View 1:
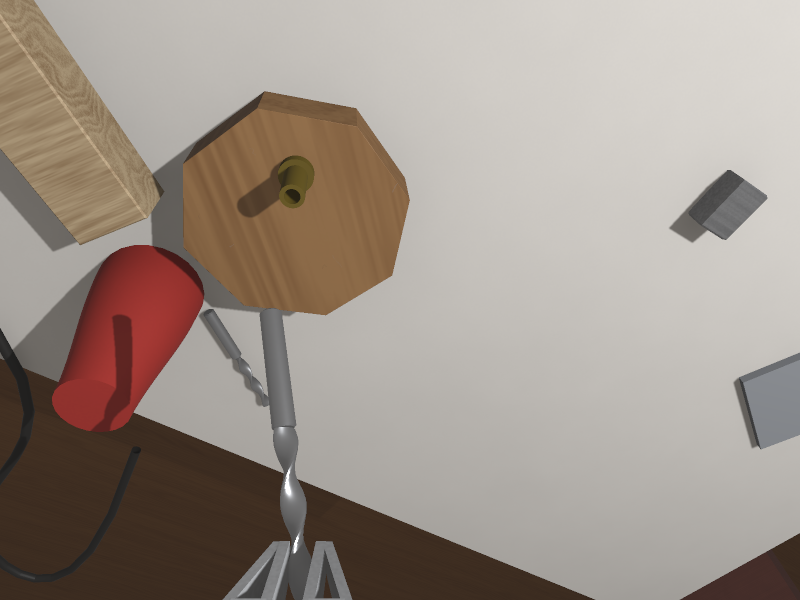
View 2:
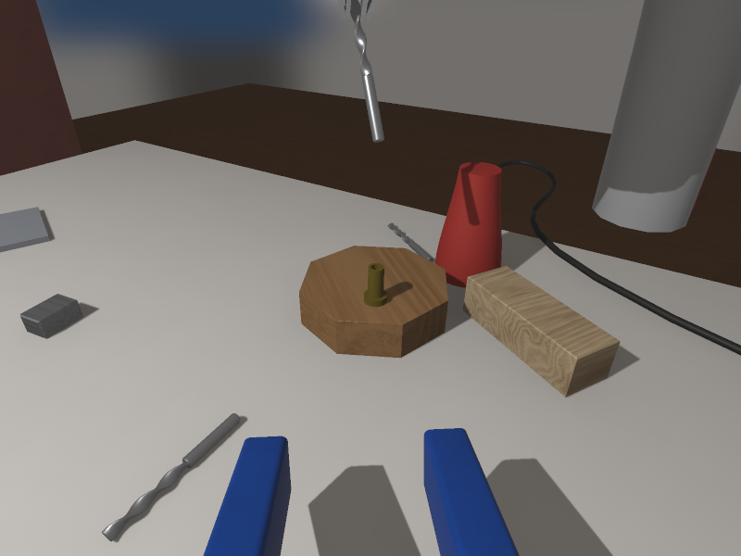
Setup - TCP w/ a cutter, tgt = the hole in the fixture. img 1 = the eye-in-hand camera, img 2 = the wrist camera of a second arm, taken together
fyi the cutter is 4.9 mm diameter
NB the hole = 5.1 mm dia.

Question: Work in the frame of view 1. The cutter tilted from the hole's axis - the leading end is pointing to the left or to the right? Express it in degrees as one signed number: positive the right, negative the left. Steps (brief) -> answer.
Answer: Leading end at (270, 312)
50 mm back along its center line: (298, 549)
If it were straight, that would be at (234, 505)
The difference has a component of 76.9 px to the right
At about 6.07 px/mm, that's 76.9 / 6.07 = 12.7 mm
Its back end leans asin(12.7 / 50) = 15° that way, so its leading end points to the left
So: -15
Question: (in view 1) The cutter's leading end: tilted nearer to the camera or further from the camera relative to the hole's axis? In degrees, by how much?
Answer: 23 degrees nearer
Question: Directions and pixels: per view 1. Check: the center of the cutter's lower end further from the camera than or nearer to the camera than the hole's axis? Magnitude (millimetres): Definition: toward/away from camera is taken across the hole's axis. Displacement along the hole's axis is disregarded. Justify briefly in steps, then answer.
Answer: View 1: leading end at (270, 312), hole at (292, 196)
View 2: leading end at (378, 141), hole at (376, 267)
Let g be the gap along the axis, d the offset away from view 1's camera, and s the offset to the right in view 1
s ≈ 0.0 mm
In view 1 it looks 26.1 mm out along the axis: 0.42 g + 0.91 d = 26.1
In view 2 it looks 53.4 mm out along the axis: 0.86 g + 0.5 d + 0.07 s = 53.4
Solving: g = 62.1 mm, d = 0.0 mm
So: 0.0 mm
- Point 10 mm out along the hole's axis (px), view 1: (289, 210)
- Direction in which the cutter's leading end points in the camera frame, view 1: [-0.21, -0.85, 0.48]
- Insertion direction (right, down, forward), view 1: [-0.08, -0.57, 0.82]
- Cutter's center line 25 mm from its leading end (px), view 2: (368, 81)
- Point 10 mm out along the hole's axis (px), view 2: (376, 249)
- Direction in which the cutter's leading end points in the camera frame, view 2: [0.18, 0.98, 0.12]
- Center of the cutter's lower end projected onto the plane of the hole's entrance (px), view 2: (376, 267)
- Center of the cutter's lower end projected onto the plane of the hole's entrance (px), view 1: (292, 196)
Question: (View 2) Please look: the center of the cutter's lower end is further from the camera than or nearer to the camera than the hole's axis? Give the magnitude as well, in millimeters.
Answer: 0.0 mm
